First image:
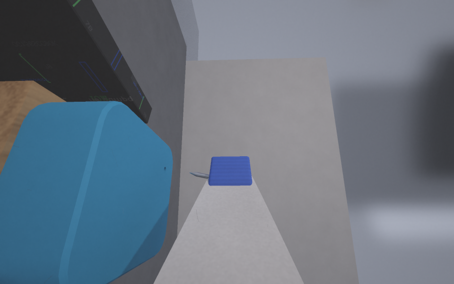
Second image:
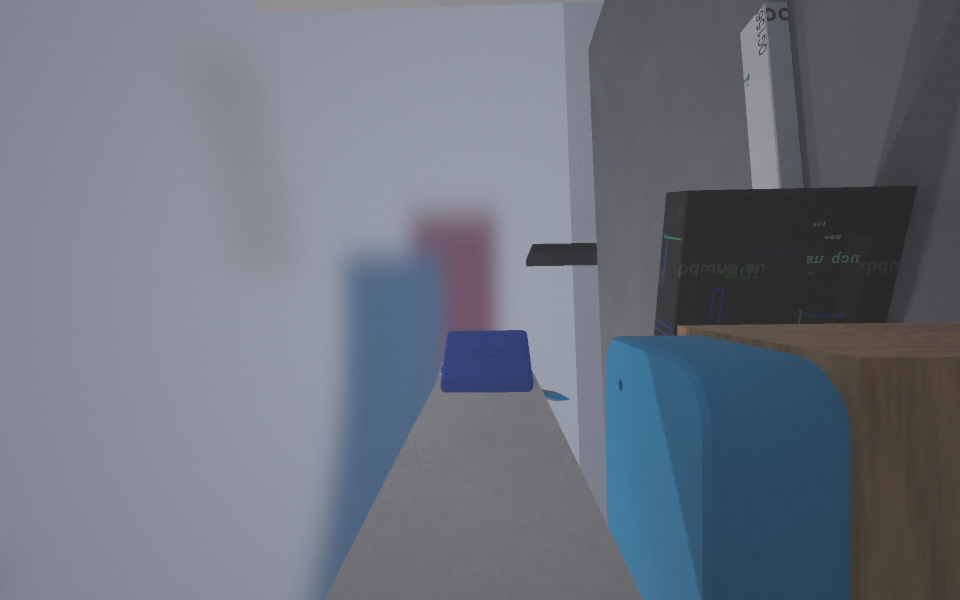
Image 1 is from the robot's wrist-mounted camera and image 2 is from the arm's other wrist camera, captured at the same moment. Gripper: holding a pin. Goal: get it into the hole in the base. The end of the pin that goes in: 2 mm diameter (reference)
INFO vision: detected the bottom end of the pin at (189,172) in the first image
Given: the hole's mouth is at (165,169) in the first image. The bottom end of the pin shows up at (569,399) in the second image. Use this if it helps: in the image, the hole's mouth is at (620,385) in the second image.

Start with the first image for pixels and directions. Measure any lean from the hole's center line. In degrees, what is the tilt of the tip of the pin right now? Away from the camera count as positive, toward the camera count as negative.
-12°
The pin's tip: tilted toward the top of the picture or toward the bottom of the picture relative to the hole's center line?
up
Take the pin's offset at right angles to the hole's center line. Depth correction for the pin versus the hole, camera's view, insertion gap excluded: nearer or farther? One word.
farther
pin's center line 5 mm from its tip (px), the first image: (201,175)
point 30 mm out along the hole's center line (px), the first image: (233,169)
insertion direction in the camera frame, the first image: [-1.00, 0.01, 0.03]
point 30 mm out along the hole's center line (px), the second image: (482,386)
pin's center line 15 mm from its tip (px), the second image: (502,385)
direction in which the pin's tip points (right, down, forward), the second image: [0.96, 0.23, 0.16]
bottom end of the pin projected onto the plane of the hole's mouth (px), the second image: (623,398)
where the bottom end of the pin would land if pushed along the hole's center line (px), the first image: (162,172)
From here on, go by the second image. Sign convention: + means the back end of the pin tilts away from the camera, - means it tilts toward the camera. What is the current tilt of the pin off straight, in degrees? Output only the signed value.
-14
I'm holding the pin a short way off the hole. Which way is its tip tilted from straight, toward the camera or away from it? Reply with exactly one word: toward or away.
away
